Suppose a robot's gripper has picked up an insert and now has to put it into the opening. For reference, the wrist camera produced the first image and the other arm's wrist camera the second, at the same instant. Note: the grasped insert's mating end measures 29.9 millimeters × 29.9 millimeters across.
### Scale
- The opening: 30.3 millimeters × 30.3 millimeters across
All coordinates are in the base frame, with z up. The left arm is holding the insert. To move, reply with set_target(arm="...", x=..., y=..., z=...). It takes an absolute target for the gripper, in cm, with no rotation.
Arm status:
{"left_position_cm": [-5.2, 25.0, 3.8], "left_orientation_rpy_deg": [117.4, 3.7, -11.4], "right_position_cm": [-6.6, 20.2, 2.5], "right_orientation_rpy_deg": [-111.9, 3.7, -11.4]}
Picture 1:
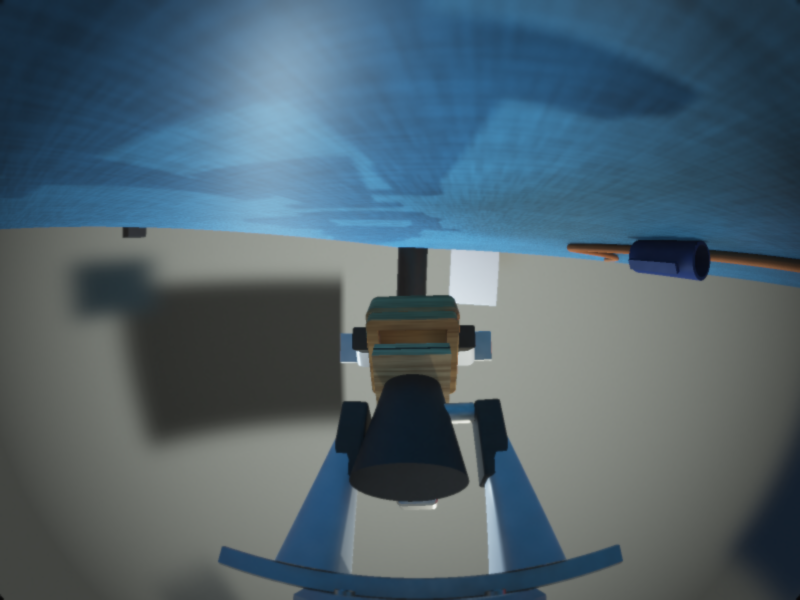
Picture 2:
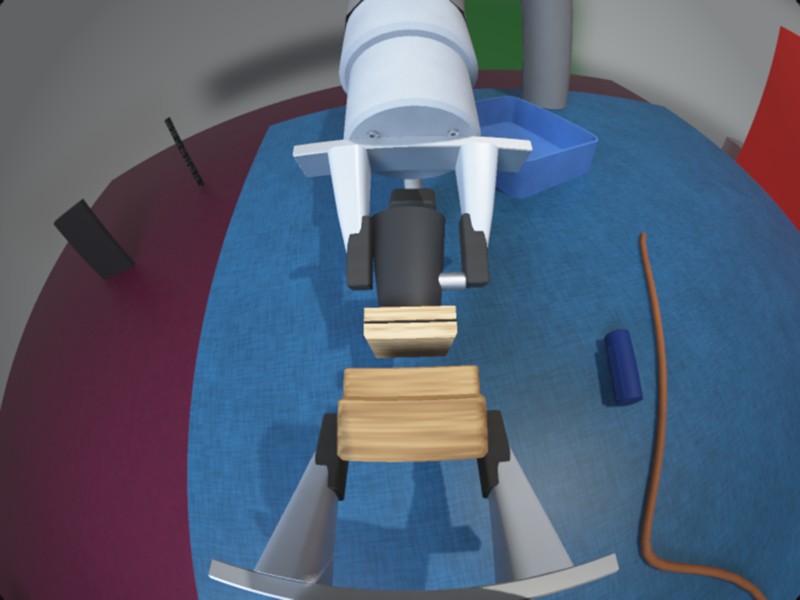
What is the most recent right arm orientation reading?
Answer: [-111.9, 3.7, -11.4]
